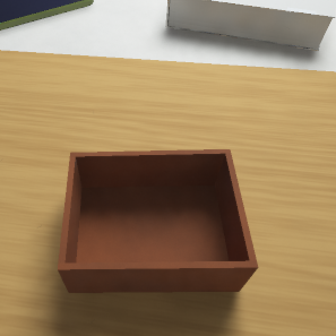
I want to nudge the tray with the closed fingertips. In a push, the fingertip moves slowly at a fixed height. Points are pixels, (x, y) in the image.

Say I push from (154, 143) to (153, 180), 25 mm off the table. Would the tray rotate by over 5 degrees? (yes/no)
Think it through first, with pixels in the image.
In the image, it goes mostly down.
The center of mass is at (151, 223). Projected to the push's height, it's at (151, 215).
The push's line passes through the center of mass.
Pushing down, through the center of mass, slides it with almost no turn.
Answer: no
